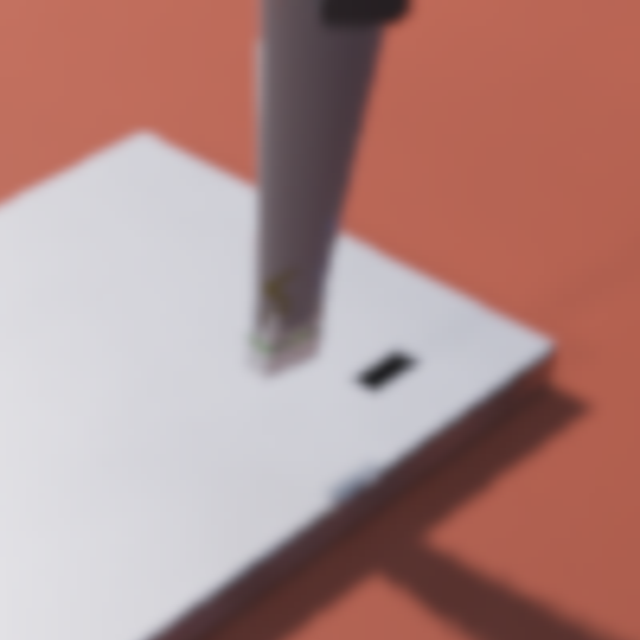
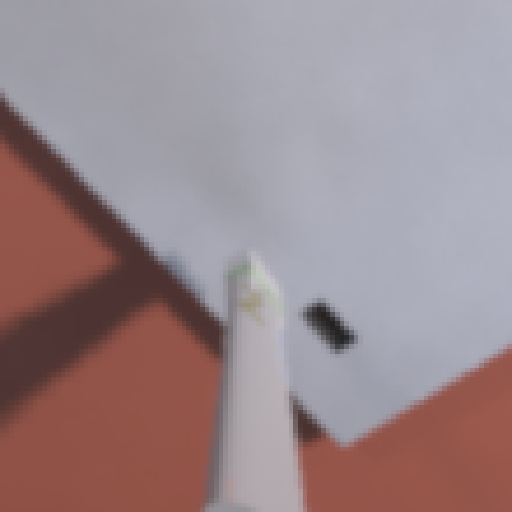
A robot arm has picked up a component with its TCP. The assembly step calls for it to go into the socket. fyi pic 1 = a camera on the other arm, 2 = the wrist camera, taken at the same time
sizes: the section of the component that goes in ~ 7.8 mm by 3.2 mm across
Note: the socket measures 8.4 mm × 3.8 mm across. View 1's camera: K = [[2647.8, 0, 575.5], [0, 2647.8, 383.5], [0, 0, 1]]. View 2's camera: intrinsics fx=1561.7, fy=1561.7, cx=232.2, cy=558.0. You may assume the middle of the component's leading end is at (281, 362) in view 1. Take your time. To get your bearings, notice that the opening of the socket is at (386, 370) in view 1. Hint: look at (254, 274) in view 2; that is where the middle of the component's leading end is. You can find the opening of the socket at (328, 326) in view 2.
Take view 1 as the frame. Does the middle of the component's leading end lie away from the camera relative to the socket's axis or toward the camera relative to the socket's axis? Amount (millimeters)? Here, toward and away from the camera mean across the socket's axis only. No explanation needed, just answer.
Toward, 13.0 mm
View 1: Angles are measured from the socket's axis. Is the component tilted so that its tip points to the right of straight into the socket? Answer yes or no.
no
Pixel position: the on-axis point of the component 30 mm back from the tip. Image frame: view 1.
(313, 117)
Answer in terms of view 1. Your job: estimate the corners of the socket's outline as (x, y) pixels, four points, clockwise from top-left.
(349, 379), (396, 348), (422, 362), (375, 394)
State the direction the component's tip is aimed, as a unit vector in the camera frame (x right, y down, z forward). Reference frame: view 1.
[-0.17, 0.80, 0.57]
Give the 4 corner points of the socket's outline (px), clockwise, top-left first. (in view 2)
(298, 313), (321, 298), (359, 339), (335, 354)
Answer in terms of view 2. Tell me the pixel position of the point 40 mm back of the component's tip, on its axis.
(258, 503)
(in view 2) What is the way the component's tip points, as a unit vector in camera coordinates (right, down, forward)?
[0.00, -0.72, 0.70]
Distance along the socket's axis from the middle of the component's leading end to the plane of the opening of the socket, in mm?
9.6 mm
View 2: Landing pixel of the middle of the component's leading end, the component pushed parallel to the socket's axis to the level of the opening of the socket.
(254, 233)
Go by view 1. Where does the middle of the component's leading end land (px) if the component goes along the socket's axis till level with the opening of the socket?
(277, 434)
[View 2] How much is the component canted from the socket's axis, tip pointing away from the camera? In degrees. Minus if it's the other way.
-3.2
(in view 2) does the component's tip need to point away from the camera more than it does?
yes
